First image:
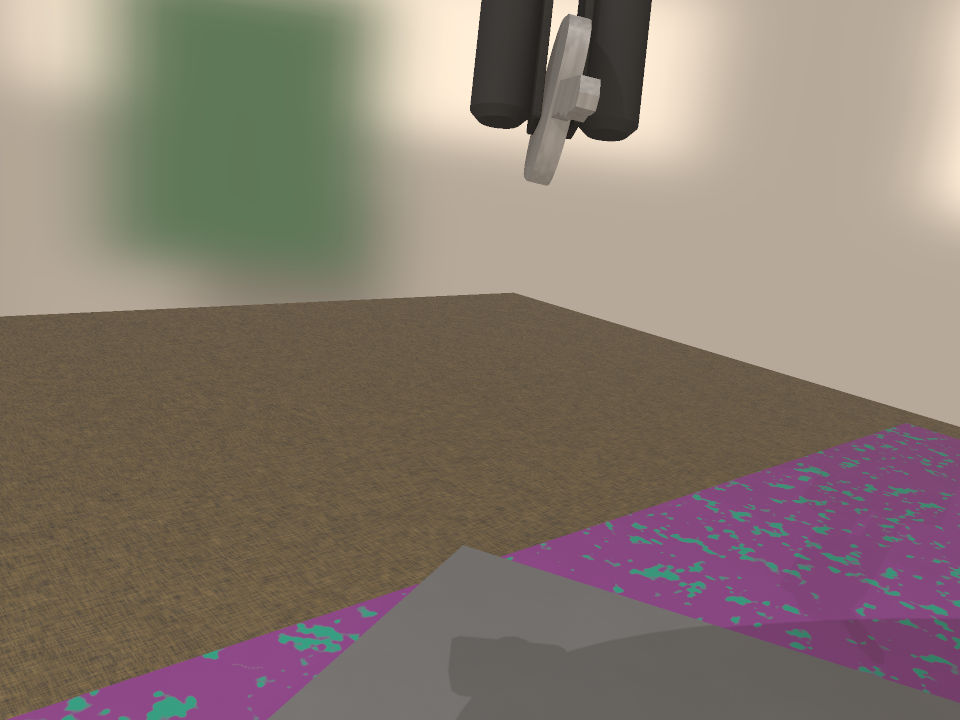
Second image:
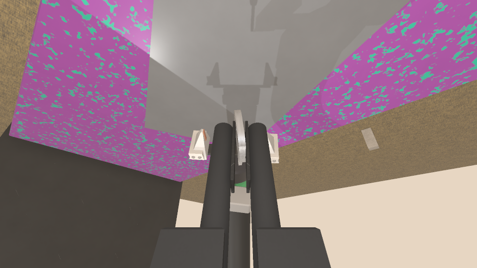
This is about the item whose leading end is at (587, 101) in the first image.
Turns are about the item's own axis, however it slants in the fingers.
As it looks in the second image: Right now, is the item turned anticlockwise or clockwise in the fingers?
Anticlockwise
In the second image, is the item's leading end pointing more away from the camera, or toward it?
Away
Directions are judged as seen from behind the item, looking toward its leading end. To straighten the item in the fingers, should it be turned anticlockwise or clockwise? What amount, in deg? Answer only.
6.9° clockwise
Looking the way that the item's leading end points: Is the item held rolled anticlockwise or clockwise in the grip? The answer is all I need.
Anticlockwise
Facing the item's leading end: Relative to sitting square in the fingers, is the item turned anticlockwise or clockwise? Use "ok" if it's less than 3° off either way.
Clockwise
